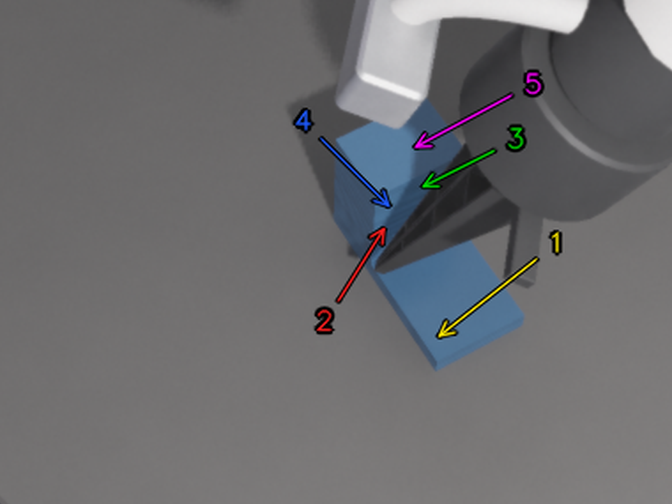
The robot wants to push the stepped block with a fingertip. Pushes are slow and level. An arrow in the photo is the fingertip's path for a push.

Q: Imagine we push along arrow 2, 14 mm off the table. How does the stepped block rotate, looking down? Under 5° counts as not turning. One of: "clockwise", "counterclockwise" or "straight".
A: clockwise
